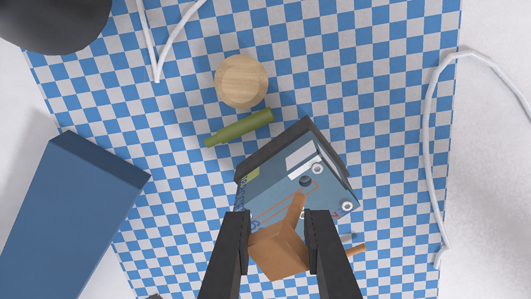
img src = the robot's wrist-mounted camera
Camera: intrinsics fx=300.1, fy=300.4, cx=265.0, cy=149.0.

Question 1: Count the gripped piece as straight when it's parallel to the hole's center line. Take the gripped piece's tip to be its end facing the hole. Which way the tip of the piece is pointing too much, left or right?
It points too much to the right.
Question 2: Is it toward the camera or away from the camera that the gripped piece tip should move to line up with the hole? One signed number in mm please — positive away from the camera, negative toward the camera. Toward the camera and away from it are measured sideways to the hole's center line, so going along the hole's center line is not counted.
6.1
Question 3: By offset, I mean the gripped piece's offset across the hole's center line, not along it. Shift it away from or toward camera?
Away
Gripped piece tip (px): [300, 197]
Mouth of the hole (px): [305, 181]
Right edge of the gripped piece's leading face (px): [306, 197]
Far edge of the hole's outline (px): [306, 186]
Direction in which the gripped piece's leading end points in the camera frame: [0.32, -0.41, 0.85]
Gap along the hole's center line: 23.7 mm
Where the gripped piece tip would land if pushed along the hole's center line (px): [295, 172]
